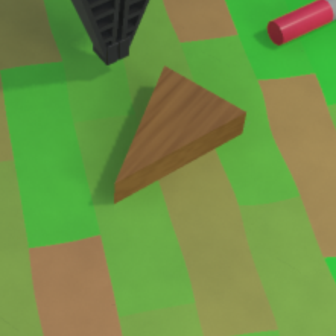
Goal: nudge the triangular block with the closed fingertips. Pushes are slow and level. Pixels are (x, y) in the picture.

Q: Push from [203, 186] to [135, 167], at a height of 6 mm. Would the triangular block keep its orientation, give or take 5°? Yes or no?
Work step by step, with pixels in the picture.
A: In the picture, it goes mostly left.
The center of mass is at [175, 129]. Projected to the push's height, it's at [174, 133].
The push's line passes below the center of mass.
Pushing left, below the center of mass, turns it clockwise.
Answer: No
